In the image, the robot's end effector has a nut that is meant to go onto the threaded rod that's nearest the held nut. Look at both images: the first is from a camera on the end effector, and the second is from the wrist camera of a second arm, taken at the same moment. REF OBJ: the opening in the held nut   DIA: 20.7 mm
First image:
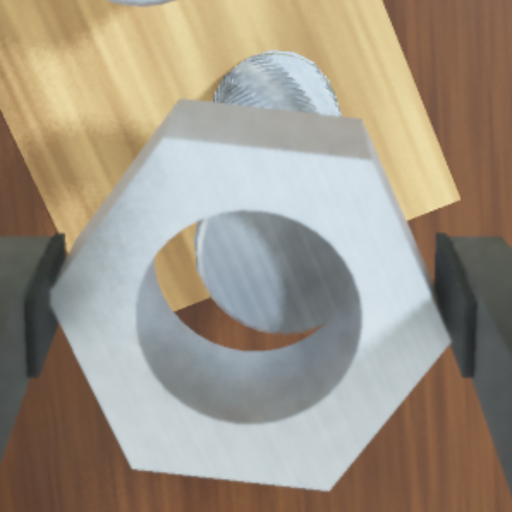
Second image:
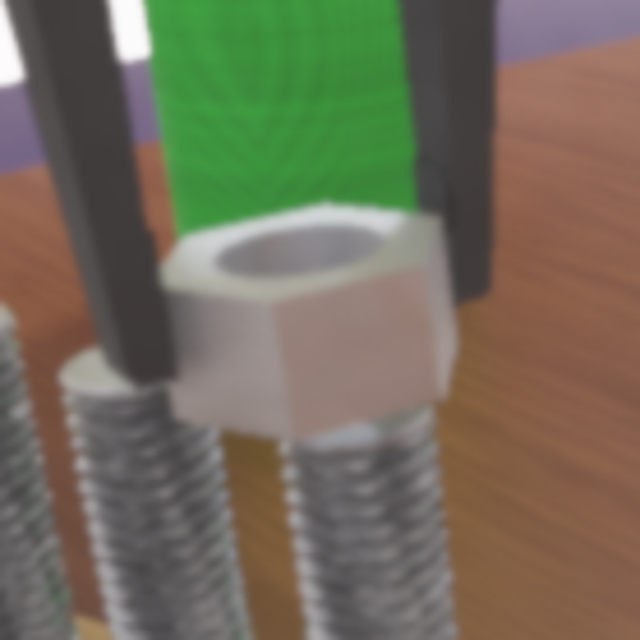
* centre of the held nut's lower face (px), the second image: (321, 382)
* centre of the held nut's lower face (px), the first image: (253, 257)
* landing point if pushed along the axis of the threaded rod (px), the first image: (253, 243)
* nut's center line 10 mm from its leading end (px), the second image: (308, 305)
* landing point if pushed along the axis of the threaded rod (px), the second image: (325, 416)
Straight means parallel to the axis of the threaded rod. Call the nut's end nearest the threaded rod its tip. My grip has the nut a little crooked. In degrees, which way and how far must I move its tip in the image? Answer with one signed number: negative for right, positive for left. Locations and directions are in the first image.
2°
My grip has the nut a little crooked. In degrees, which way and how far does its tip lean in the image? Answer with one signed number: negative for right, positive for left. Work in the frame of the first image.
-2°
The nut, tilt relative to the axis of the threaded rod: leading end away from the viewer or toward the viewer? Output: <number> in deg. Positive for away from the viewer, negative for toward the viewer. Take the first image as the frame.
1
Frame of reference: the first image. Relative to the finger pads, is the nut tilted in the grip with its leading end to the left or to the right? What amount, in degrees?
2° right
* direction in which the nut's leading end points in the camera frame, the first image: [0.03, -0.20, 0.98]
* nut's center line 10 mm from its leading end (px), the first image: (250, 292)
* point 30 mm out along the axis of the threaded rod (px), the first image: (295, 375)
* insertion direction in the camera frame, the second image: [0.05, 0.89, 0.44]
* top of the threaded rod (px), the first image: (286, 253)
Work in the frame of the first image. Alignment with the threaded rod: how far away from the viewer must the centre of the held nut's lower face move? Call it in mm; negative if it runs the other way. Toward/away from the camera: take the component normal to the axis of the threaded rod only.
1
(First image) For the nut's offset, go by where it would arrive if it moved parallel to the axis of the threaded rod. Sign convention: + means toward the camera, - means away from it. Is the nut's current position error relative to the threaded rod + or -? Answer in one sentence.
The error is +.
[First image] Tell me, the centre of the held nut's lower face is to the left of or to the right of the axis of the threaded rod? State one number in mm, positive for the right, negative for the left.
-3
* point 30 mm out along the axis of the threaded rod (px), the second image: (326, 175)
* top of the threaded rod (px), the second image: (355, 411)
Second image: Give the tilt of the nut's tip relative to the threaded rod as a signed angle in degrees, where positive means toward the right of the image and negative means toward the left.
+2°
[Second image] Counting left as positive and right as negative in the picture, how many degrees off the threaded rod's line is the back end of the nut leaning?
2°
